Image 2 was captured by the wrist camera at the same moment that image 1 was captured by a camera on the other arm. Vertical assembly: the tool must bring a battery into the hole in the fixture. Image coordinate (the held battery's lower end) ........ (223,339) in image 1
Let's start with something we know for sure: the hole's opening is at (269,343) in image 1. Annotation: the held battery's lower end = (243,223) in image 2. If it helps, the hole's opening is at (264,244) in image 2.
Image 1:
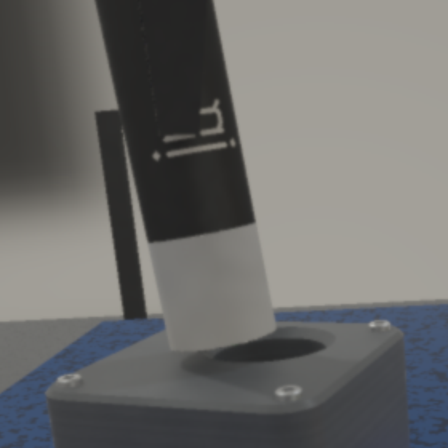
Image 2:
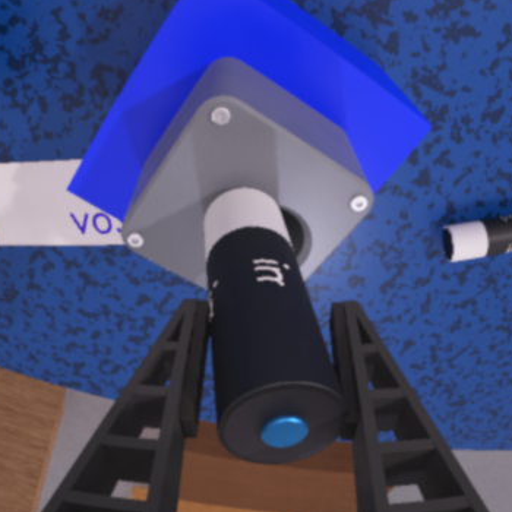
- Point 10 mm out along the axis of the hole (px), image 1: (264,295)
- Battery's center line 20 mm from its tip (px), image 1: (203,237)
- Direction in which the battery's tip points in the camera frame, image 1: [0.18, 0.96, 0.21]
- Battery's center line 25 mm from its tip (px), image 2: (252,274)
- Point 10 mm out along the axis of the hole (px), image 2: (266,265)
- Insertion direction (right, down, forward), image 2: [-0.04, -0.46, 0.89]
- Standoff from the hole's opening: 3.5 mm
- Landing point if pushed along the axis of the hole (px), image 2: (242,216)
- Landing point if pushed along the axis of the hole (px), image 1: (225,356)
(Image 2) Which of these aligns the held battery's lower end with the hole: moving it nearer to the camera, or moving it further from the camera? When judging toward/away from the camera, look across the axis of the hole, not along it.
Further
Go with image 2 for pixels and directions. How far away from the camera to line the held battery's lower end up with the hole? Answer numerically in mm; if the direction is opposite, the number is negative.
9.7
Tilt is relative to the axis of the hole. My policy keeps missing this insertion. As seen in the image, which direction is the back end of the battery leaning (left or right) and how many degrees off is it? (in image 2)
Right, 5 degrees
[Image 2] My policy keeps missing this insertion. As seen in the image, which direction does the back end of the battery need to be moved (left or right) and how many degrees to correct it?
Left, 5 degrees
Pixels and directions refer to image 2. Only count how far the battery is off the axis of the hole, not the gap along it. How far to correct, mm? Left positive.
-5.7 mm
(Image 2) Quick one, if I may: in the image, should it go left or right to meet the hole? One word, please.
right
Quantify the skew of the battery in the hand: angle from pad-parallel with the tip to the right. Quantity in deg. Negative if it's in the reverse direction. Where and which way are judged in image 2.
-8
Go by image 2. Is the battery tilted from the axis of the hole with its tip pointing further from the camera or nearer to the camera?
Further
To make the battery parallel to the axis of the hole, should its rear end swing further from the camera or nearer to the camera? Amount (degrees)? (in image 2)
5 degrees further
